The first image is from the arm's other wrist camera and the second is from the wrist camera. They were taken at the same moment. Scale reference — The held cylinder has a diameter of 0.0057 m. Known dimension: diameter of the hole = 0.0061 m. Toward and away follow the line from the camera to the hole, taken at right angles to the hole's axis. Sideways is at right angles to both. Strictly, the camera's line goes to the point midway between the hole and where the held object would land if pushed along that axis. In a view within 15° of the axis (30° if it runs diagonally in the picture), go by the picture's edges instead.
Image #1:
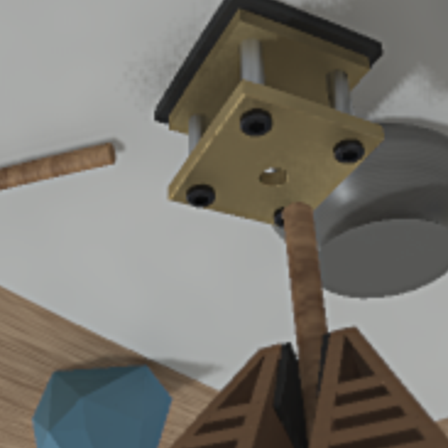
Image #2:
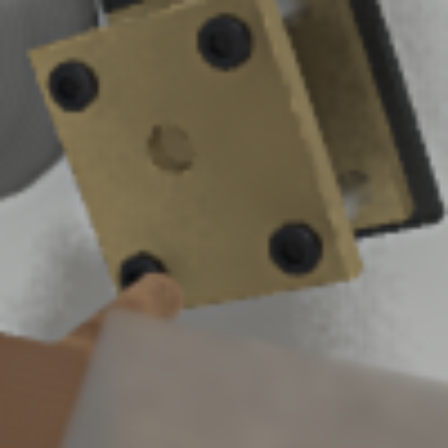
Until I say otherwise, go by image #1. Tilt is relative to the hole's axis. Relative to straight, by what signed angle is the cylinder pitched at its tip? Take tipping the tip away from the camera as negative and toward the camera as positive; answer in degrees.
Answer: +2°
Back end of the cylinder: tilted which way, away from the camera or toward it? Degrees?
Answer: Away from the camera, 2°
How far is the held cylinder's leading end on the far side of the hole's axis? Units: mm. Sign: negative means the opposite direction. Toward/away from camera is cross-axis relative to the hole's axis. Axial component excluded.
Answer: -12.1
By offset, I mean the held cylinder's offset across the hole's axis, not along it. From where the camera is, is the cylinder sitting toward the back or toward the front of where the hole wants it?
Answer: front
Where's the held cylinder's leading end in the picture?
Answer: [297, 209]
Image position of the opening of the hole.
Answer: [274, 178]
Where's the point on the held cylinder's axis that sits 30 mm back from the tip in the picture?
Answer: [314, 357]
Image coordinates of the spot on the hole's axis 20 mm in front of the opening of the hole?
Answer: [282, 258]
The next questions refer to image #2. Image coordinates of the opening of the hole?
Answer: [169, 149]
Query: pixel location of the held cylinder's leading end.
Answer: [162, 294]
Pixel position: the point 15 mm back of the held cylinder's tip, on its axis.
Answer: [93, 348]
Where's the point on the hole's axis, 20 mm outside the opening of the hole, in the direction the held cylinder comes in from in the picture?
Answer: [87, 206]
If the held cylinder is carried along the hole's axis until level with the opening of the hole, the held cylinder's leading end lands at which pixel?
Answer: [225, 239]
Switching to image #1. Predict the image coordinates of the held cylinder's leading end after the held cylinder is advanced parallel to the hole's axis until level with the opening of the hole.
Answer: [289, 139]
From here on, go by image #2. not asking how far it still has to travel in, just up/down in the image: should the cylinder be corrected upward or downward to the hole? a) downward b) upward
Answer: b
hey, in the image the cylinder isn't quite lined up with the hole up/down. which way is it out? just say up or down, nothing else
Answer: down
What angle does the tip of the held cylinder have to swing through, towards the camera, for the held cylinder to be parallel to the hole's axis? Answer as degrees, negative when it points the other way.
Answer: 0
